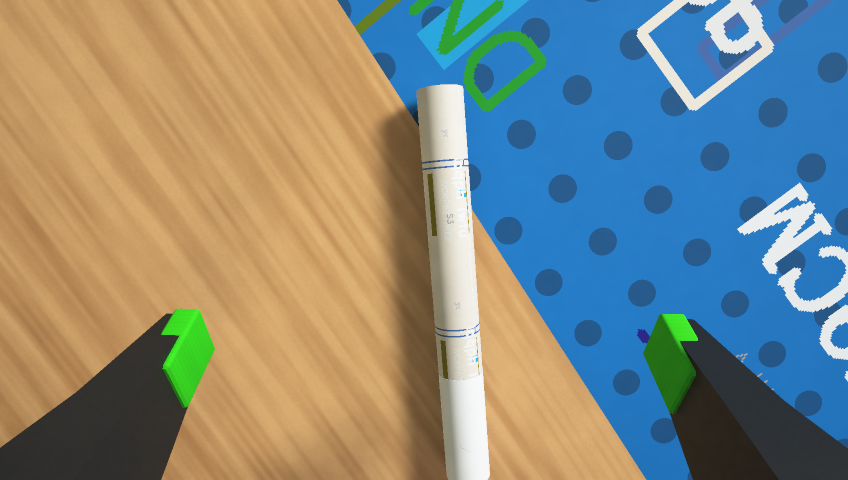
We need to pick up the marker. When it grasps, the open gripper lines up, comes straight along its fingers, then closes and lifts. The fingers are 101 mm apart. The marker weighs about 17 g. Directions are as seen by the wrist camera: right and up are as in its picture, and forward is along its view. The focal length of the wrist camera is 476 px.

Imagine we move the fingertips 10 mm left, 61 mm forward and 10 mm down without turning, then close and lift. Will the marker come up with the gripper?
Yes

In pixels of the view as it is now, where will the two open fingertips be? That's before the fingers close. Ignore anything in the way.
(257, 324) and (540, 327)

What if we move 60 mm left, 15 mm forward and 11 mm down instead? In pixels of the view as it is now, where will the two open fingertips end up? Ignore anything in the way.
(5, 360) and (389, 364)

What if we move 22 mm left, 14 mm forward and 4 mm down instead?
(147, 334) and (537, 339)
